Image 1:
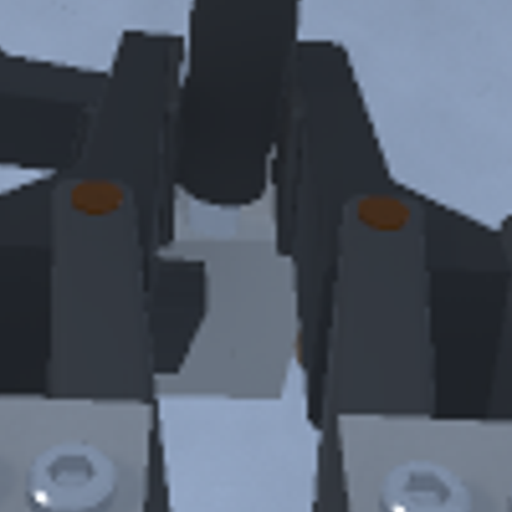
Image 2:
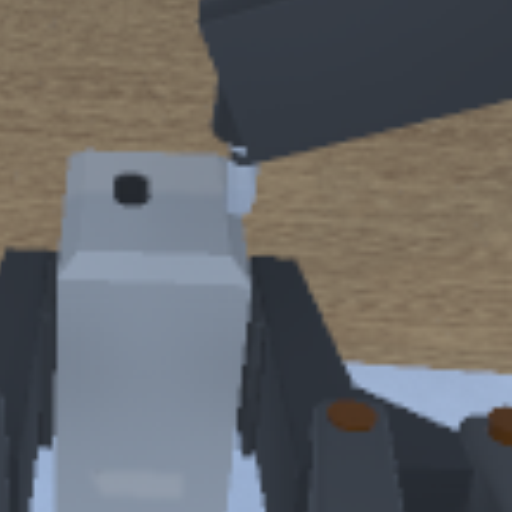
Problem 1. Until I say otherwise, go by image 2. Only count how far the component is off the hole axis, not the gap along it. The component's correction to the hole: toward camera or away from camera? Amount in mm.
Away from camera, 1.5 mm.

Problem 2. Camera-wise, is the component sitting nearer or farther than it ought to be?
nearer

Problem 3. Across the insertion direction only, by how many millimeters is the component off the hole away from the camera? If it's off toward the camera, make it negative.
-1.5 mm

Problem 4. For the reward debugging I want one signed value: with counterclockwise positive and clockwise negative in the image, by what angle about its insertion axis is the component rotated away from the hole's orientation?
-14°

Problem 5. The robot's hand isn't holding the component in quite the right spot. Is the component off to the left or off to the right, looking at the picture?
It's off to the right.

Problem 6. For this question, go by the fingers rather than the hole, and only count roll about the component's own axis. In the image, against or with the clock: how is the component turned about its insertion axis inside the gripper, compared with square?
with the clock
